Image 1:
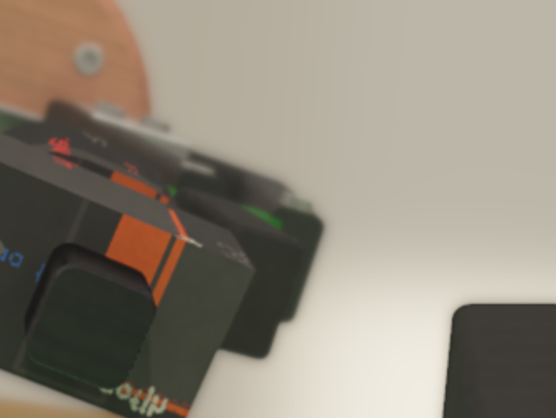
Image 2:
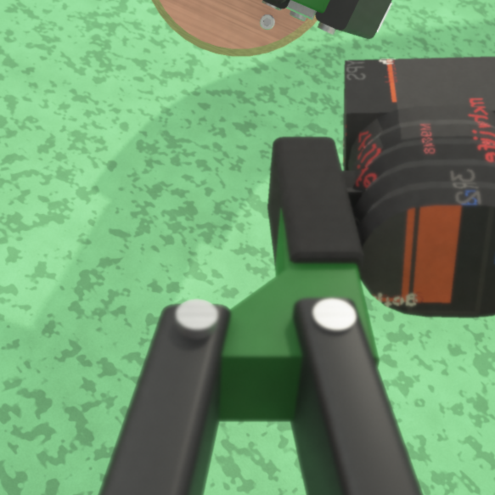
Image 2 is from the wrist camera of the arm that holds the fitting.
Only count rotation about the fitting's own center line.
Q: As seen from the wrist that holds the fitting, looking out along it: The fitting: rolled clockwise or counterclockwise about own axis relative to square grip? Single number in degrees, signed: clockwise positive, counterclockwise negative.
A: -6
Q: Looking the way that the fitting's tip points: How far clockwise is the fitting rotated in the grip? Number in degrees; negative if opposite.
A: -6
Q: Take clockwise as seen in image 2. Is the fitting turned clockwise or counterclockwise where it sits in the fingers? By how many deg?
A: Counterclockwise, 6°
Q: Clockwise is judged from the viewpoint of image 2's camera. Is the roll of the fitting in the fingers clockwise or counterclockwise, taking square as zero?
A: Counterclockwise
